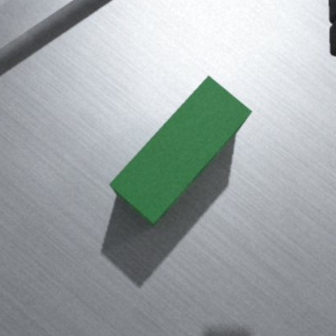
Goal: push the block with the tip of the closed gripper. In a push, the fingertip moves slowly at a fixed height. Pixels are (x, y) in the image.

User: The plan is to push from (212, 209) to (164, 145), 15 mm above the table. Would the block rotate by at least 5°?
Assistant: Yes
